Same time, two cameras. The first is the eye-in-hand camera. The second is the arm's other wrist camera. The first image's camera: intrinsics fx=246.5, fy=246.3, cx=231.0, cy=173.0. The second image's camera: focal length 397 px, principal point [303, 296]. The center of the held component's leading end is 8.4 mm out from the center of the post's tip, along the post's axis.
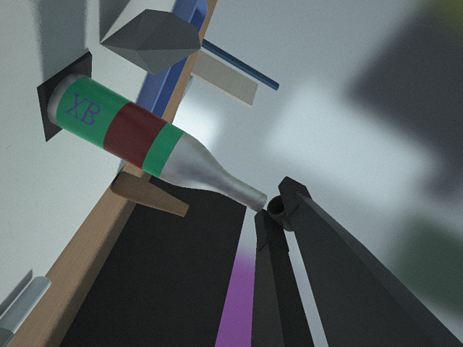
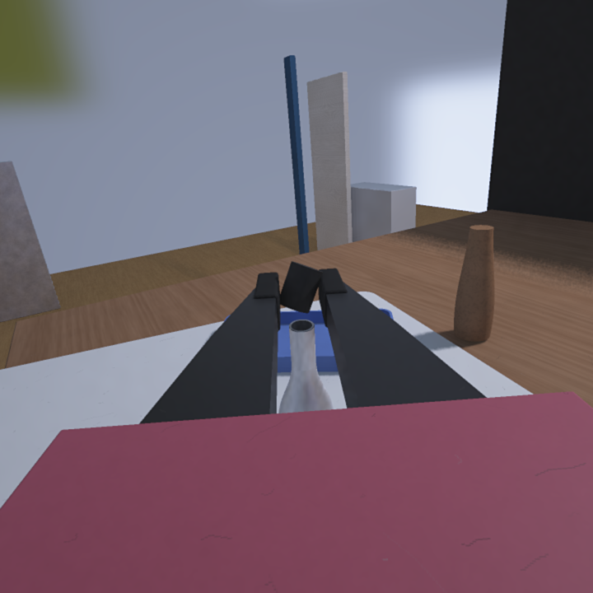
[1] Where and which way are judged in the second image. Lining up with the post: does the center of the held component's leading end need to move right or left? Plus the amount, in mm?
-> Right, 3 mm

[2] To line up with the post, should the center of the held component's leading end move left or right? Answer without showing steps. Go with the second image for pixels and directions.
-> Right

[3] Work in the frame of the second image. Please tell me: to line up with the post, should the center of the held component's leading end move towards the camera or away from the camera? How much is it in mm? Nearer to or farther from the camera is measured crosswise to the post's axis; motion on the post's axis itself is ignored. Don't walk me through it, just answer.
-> Towards, 1 mm

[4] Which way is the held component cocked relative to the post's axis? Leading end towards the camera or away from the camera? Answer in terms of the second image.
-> Towards

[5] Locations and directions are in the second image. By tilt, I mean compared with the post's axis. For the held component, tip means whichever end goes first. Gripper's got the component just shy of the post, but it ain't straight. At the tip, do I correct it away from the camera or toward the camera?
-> Away

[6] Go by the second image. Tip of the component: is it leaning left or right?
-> Left.
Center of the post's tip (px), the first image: [261, 203]
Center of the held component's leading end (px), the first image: [277, 205]
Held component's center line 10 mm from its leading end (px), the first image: [285, 214]
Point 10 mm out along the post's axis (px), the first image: [276, 211]
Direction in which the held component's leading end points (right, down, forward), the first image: [-0.59, -0.58, -0.57]
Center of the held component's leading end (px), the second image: [293, 307]
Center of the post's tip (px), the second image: [301, 325]
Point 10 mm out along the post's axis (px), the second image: [300, 304]
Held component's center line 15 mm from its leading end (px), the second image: [304, 273]
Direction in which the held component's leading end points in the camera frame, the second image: [-0.33, 0.94, 0.11]
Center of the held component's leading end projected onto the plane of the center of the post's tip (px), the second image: [294, 324]
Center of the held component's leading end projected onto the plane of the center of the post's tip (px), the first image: [264, 198]
